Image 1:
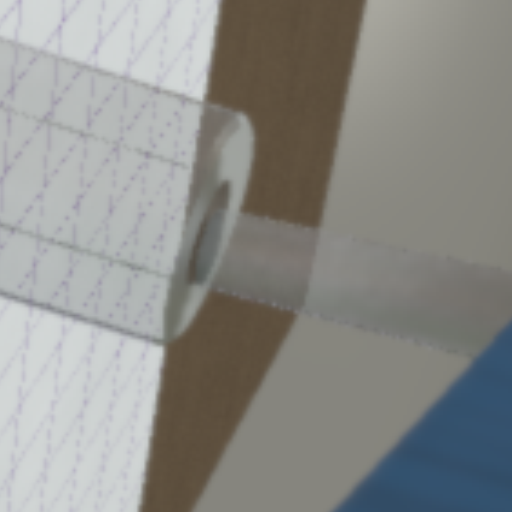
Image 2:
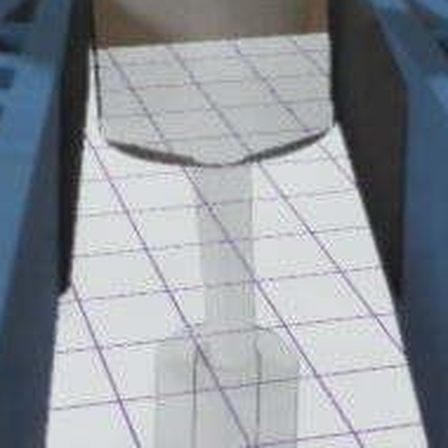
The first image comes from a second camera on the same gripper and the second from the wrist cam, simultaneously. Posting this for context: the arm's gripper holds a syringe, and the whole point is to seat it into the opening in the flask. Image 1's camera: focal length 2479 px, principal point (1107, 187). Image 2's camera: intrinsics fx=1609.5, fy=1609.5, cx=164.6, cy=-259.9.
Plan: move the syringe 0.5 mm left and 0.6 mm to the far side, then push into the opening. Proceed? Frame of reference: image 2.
No. Swing the syringe's rear end 5° right, pivoting on its tip. Then make that move, and slide it straight in.
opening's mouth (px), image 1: (209, 232)
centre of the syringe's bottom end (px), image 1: (209, 247)
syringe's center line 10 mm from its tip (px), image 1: (408, 294)
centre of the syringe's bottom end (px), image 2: (233, 355)
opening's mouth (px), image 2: (227, 354)
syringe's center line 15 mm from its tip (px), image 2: (222, 188)
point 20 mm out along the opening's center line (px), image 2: (232, 131)
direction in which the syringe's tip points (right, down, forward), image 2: [0.07, 0.99, 0.15]
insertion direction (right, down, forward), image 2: [-0.02, 0.99, 0.15]
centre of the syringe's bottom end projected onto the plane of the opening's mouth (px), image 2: (233, 358)
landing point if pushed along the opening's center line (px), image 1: (203, 245)

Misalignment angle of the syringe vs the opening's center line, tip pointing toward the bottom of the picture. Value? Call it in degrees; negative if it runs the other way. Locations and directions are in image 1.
4

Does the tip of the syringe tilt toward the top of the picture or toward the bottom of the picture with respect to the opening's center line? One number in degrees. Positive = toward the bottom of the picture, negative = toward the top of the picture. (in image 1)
4
